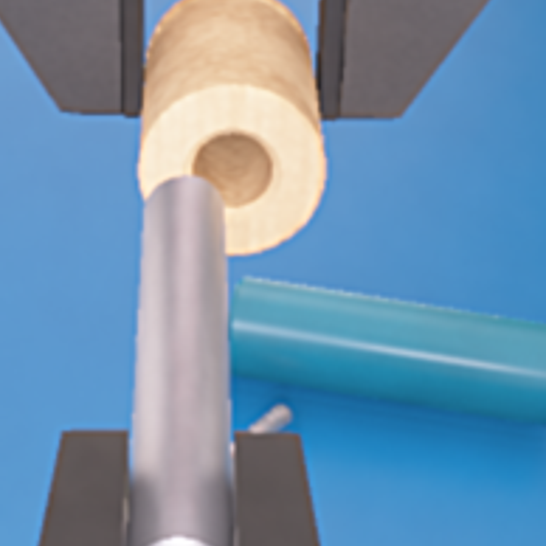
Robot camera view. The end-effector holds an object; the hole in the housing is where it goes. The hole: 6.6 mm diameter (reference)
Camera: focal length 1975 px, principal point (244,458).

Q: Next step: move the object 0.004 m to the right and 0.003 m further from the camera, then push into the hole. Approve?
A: Yes. It's already straight, so go ahead.
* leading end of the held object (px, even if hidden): (184,208)
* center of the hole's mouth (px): (232,174)
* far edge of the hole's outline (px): (232,211)
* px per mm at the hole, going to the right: 12.6
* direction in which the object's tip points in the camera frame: [-0.02, -0.55, 0.84]
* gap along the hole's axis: 0.011 m
